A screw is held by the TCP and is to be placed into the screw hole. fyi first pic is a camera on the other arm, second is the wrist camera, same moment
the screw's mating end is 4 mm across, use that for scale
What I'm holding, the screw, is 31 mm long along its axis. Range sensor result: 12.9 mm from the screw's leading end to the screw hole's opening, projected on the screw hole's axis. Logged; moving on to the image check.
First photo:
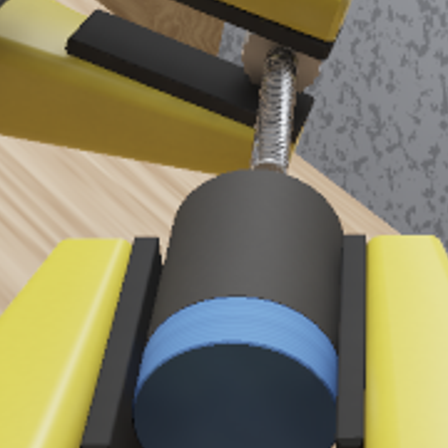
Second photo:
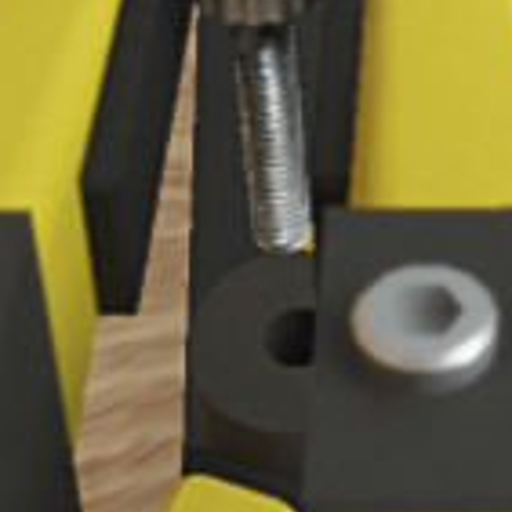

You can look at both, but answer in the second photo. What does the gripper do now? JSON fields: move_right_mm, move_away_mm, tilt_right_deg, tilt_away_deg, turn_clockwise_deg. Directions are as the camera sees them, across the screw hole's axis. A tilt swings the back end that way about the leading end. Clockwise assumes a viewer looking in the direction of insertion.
{"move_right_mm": 0.5, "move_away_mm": -0.3, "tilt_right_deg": 0, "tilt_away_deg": 0, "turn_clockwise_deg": 0}
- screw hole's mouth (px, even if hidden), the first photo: (258, 242)
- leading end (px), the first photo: (267, 177)
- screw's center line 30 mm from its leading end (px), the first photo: (283, 48)
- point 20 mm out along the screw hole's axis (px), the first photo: (271, 138)
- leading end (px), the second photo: (282, 232)
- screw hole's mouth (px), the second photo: (298, 337)
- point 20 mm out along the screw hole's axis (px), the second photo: (282, 172)
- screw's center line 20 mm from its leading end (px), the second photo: (263, 43)
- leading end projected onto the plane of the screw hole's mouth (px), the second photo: (292, 335)
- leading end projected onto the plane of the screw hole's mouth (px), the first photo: (259, 246)
